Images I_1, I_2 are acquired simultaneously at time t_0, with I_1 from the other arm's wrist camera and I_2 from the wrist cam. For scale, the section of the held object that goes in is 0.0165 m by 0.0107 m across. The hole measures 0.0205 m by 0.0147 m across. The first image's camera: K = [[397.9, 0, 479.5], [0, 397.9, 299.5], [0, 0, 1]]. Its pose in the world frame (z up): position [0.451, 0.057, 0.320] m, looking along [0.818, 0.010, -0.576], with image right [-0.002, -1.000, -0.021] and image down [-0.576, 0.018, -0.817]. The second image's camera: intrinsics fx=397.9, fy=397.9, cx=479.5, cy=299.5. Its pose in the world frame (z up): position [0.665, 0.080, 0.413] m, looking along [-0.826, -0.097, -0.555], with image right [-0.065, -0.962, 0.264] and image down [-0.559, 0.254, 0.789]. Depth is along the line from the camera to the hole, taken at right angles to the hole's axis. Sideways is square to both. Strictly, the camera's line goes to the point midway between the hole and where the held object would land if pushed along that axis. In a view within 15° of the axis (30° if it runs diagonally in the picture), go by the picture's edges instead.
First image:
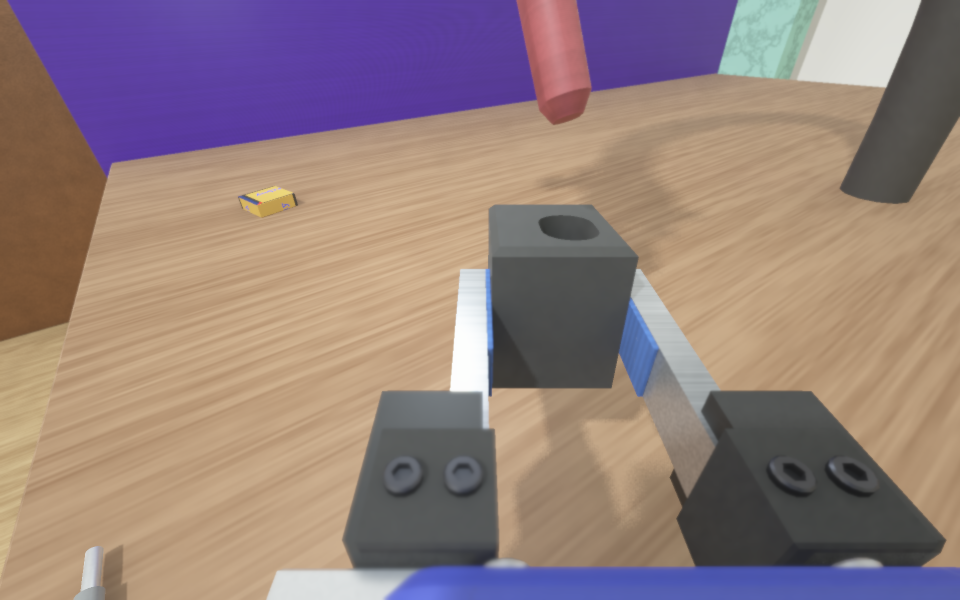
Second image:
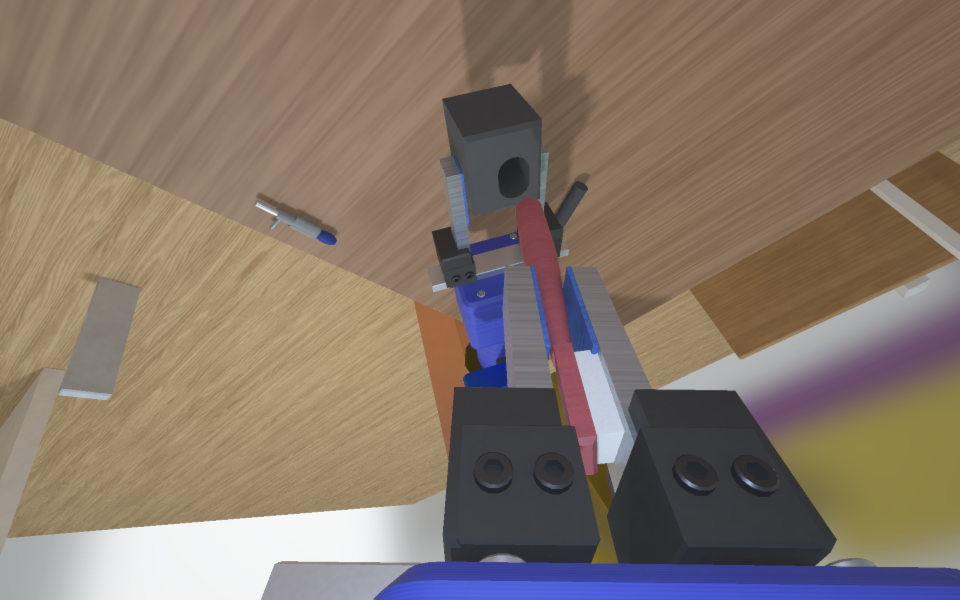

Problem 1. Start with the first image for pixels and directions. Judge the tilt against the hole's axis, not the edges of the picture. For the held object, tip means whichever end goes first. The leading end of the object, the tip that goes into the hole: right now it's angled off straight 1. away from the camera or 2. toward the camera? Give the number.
2
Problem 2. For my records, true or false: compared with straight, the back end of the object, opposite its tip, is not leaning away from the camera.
False
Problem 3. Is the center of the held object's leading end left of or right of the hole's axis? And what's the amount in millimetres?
Left, 2.7 mm
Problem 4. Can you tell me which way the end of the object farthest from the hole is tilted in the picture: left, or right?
Left
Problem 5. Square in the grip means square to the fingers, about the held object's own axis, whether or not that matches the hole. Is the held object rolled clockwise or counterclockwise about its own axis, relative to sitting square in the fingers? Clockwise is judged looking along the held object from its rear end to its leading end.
Counterclockwise
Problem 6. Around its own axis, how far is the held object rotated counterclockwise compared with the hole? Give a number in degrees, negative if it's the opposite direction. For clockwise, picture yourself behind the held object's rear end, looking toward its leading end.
3
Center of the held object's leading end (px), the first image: [567, 118]
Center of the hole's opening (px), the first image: [567, 226]
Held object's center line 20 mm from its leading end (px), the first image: [549, 23]
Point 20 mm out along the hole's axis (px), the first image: [576, 145]
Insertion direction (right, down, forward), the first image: [0.00, 0.88, 0.48]
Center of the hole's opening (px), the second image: [514, 178]
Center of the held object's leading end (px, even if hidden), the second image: [528, 213]
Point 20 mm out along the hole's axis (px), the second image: [529, 203]
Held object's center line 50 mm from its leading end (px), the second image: [544, 278]
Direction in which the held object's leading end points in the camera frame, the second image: [0.01, -0.57, 0.82]
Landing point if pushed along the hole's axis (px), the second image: [508, 179]
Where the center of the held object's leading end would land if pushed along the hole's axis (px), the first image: [557, 226]
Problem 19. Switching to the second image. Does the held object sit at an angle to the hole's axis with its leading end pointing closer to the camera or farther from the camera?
Farther
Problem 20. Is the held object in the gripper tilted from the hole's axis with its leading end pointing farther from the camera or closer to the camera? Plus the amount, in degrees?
Farther, 20°
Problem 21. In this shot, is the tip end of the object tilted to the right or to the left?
It's tilted to the right.
